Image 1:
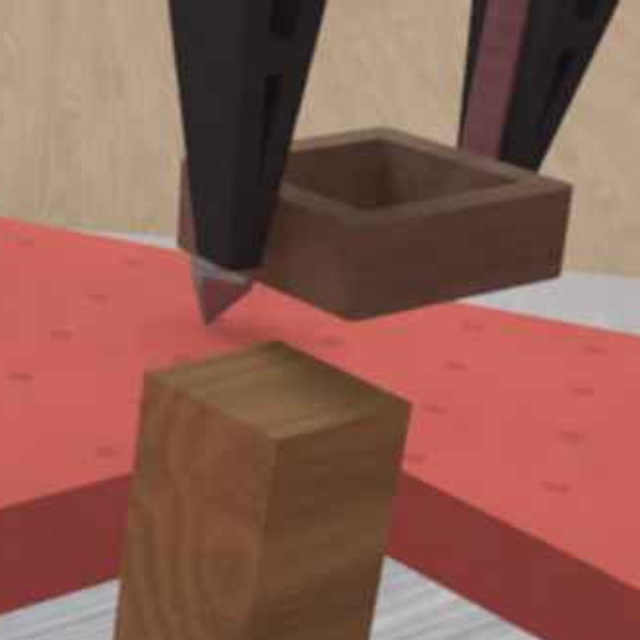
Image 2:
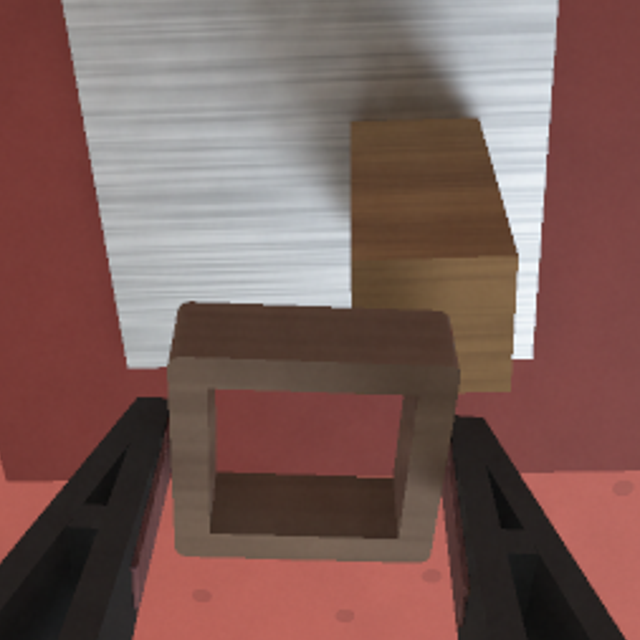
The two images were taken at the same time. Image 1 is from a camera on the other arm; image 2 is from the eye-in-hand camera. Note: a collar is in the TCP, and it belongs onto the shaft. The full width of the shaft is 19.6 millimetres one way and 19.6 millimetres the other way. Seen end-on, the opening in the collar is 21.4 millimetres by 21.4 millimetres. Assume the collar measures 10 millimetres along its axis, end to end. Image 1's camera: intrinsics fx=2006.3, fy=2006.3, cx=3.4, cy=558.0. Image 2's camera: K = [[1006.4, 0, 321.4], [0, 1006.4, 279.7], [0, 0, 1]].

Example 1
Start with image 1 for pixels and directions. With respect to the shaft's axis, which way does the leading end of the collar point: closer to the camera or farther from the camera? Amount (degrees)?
1° closer
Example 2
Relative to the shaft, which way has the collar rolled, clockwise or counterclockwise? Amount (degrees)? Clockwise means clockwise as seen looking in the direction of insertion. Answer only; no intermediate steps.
6° clockwise
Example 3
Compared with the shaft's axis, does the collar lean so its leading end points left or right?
right
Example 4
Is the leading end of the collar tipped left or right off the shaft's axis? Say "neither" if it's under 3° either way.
right
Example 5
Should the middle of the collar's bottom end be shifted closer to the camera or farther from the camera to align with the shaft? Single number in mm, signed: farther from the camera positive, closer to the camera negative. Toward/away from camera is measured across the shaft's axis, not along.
-13.8
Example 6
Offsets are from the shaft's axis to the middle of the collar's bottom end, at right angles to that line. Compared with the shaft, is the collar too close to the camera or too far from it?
Too far
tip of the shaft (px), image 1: [277, 386]
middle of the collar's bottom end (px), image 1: [365, 262]
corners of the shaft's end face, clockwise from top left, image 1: [143, 371], [278, 339], [413, 402], [277, 440]
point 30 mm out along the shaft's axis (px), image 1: [321, 97]
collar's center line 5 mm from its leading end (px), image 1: [369, 216]
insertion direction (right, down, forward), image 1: [-0.08, 0.89, 0.46]
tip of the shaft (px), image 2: [433, 328]
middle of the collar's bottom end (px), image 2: [308, 407]
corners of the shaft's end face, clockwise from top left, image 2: [349, 260], [518, 256], [510, 391], [354, 395]
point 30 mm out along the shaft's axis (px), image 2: [454, 502]
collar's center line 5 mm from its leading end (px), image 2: [308, 438]
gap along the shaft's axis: 10.0 mm
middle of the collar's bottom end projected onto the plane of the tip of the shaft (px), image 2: [311, 357]
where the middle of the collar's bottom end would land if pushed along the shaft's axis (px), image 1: [350, 349]
